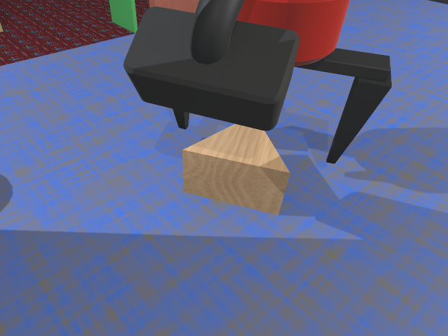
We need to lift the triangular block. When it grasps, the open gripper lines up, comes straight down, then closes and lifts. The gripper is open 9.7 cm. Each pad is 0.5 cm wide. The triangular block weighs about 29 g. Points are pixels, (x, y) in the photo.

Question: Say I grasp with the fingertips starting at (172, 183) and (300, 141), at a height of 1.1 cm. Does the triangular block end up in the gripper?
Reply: Yes
